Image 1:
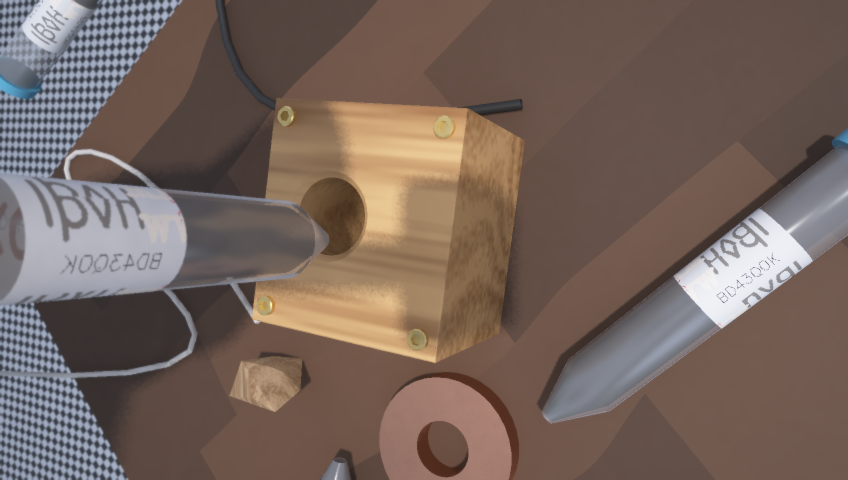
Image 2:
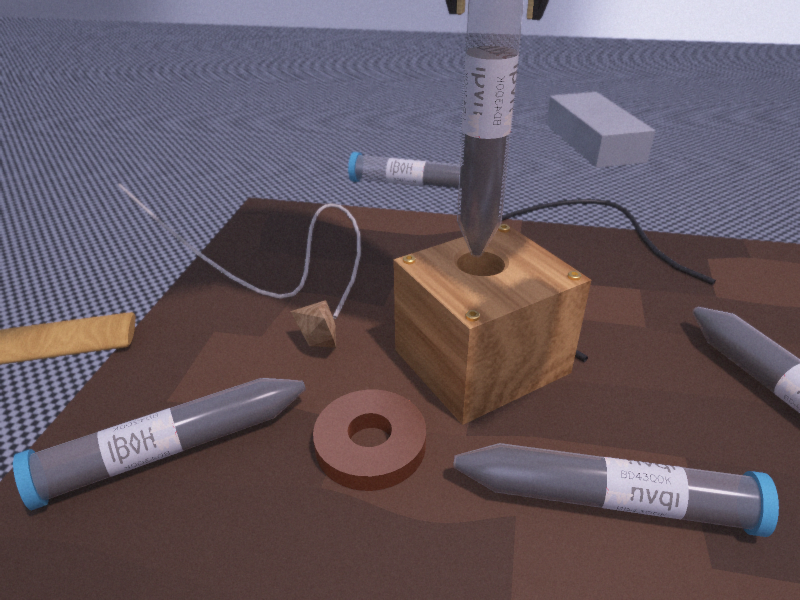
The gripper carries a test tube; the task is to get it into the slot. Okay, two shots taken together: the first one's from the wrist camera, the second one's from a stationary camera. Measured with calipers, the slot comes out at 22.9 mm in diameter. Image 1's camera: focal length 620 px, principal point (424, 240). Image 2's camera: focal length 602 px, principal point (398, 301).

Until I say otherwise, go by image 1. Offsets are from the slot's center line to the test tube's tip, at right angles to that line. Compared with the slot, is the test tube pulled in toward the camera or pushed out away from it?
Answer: Pulled in
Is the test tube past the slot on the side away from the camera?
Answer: No
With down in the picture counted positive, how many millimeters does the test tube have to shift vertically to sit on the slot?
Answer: -6.7 mm
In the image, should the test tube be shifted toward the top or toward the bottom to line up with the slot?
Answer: Toward the top
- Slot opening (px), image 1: (327, 216)
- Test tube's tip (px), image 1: (321, 239)
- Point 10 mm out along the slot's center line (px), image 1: (307, 214)
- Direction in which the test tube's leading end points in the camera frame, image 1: [0.41, 0.00, 0.91]
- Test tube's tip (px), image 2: (476, 254)
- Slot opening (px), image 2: (481, 260)
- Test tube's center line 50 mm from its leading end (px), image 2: (484, 151)
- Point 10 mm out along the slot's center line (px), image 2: (482, 242)
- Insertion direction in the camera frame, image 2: [0.01, 0.80, 0.59]
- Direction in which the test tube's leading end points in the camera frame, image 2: [0.01, 0.80, 0.59]
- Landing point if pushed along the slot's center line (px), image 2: (475, 268)
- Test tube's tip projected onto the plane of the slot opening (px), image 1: (336, 239)
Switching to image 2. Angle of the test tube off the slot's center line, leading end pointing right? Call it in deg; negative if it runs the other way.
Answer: 0
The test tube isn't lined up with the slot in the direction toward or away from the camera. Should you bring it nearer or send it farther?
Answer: Farther
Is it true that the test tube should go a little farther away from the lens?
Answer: Yes
